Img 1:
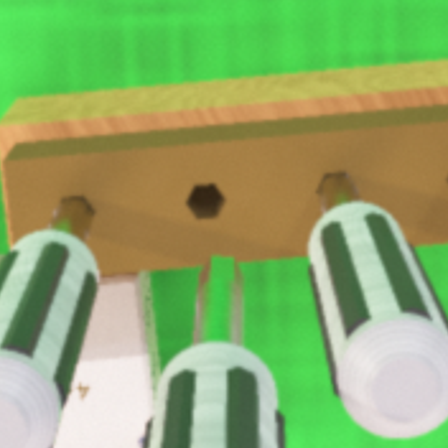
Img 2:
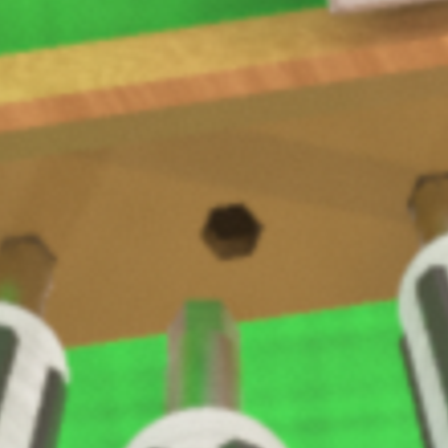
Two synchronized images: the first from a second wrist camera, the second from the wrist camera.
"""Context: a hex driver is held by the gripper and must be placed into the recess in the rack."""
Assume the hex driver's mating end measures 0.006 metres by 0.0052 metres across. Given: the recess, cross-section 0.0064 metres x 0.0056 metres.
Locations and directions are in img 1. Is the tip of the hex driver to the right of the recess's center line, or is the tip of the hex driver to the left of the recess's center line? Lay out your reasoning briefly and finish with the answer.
Tip at [221, 274], recess at [205, 201]
Gap along the axis ≈ 33.2 mm
Pushed straight in, it lands at [221, 210]
Its miss has a component of 15.1 px right
Scale that way ≈ 6.39 px/mm
Offset = 15.1 / 6.39 = 2.4 mm
=> right
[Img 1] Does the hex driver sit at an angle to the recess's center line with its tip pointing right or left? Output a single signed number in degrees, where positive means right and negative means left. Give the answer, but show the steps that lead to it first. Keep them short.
Tip at [221, 274]
30 mm back along its center line: [218, 363]
If it were straight, that would be at [221, 355]
The difference has a component of 3.9 px left
At about 8.91 px/mm, that's 3.9 / 8.91 = 0.4 mm
Its tail end leans asin(0.4 / 30) = 1° that way, so its tip points right
=> +1
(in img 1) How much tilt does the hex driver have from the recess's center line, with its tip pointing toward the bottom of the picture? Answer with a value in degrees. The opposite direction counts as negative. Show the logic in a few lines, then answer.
Tip at [221, 274]
30 mm back along its center line: [218, 363]
If it were straight, that would be at [221, 355]
The difference has a component of 8.1 px toward the bottom of the picture
At about 8.48 px/mm, that's 8.1 / 8.48 = 1.0 mm
Its tail end leans asin(1.0 / 30) = 2° that way, so its tip points toward the top of the picture
=> -2
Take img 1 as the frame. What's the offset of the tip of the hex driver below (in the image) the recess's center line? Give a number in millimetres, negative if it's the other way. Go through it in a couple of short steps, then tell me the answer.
Tip at [221, 274], recess at [205, 201]
Gap along the axis ≈ 33.2 mm
Pushed straight in, it lands at [221, 210]
Its miss has a component of 8.6 px toward the bottom of the picture
Scale that way ≈ 6.2 px/mm
Offset = 8.6 / 6.2 = 1.4 mm
=> +1.4
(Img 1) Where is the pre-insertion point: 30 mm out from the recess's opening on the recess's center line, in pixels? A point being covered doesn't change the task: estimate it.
[203, 257]
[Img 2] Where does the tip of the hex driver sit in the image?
[203, 328]
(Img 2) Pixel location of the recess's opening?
[231, 231]
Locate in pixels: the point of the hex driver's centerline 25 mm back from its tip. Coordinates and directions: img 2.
[204, 428]
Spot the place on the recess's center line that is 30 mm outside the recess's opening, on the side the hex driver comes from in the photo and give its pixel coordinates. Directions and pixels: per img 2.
[232, 330]
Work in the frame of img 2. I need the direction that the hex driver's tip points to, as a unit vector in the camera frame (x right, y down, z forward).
[-0.04, -0.14, 0.99]
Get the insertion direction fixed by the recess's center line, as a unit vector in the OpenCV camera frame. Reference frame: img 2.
[-0.03, -0.18, 0.98]
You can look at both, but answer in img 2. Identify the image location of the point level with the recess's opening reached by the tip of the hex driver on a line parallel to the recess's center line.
[206, 220]
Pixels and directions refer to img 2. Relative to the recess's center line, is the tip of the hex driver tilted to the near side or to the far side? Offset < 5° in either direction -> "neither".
neither
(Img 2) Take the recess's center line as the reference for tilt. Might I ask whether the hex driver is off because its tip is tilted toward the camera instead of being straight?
No
